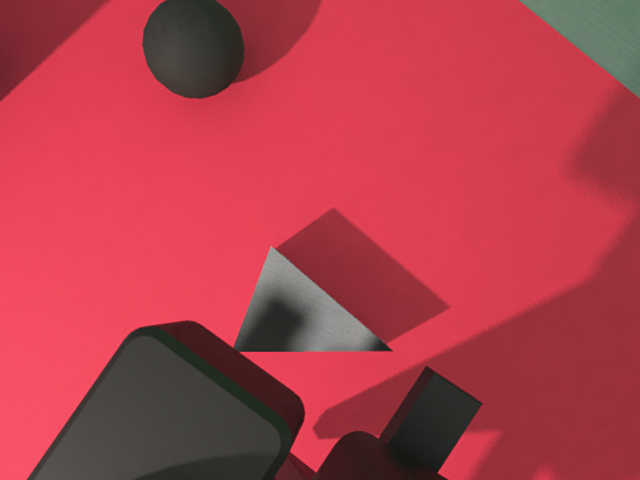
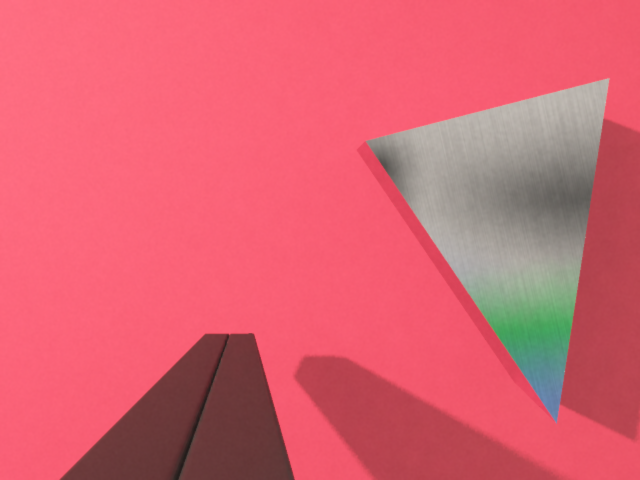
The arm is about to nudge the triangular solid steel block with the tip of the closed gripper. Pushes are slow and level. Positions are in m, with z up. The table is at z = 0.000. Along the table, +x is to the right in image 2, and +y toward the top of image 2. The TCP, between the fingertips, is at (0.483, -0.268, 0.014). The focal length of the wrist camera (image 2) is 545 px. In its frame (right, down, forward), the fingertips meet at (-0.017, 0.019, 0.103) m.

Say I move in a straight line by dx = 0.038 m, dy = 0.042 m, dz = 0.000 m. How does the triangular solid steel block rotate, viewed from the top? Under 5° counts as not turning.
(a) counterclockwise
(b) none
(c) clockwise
c

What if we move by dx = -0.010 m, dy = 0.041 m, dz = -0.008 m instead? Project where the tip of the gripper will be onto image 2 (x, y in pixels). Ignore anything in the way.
(182, 126)

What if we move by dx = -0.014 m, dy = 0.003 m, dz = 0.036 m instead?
(71, 402)

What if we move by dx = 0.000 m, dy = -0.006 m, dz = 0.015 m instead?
(217, 404)
